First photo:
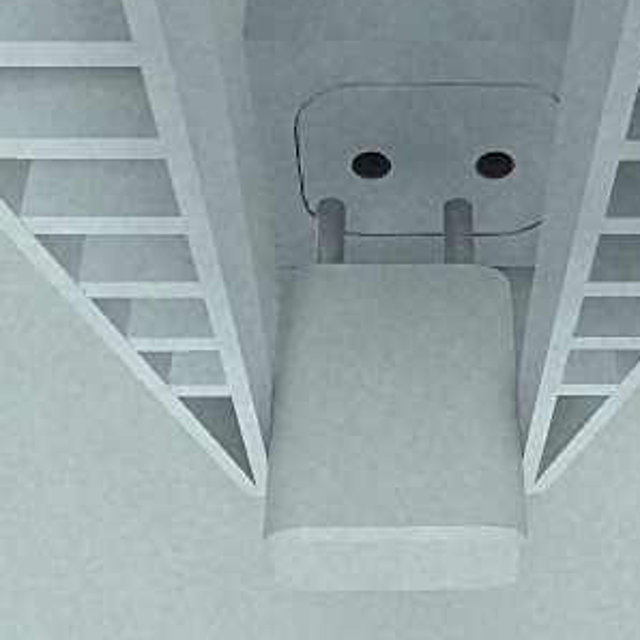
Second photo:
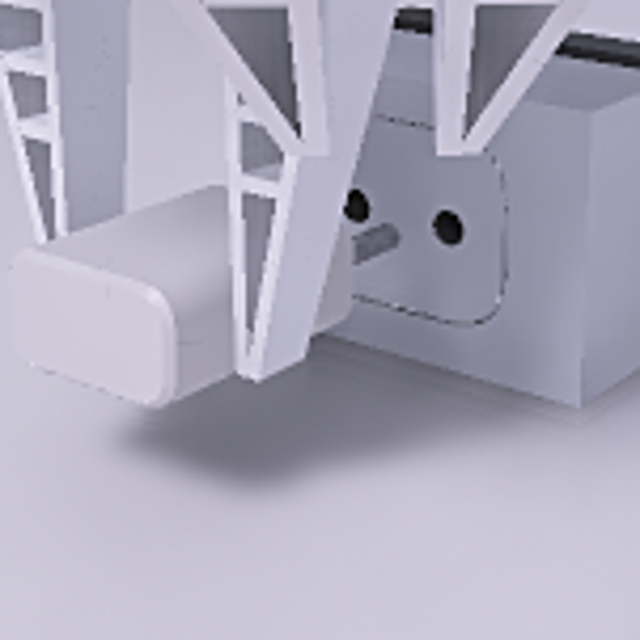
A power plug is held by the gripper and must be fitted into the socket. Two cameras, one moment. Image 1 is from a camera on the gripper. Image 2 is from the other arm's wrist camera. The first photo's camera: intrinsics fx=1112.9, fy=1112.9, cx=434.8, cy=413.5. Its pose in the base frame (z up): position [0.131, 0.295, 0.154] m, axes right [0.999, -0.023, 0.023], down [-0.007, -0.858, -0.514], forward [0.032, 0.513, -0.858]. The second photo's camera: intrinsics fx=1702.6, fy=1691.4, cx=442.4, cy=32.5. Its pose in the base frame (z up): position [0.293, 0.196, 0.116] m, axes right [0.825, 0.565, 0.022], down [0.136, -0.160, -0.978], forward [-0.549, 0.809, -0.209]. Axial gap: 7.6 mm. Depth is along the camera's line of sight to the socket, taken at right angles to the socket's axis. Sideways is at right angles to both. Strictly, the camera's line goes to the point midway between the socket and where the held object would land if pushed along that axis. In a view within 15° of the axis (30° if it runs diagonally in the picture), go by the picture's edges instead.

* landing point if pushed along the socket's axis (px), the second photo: (372, 211)
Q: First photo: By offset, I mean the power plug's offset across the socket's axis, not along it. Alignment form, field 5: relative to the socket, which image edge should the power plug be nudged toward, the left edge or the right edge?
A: Right edge
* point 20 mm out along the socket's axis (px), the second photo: (326, 248)
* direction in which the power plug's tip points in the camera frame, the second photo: [0.56, -0.16, 0.81]
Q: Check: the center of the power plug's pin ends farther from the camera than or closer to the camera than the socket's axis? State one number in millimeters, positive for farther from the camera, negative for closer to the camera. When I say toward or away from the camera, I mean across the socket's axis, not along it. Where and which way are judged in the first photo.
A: 0.2
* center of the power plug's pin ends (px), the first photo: (394, 205)
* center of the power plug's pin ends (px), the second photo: (344, 223)
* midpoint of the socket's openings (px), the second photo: (401, 216)
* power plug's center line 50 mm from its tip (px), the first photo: (395, 504)
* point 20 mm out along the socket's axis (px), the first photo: (436, 268)
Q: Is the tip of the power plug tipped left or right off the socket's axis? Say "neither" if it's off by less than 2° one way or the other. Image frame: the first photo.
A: neither
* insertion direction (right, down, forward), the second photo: [0.56, -0.16, 0.81]
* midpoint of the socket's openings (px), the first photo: (433, 165)
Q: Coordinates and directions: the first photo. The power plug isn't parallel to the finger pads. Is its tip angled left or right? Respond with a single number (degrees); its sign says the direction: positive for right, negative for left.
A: 0
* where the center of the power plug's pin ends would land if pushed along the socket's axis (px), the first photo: (394, 167)
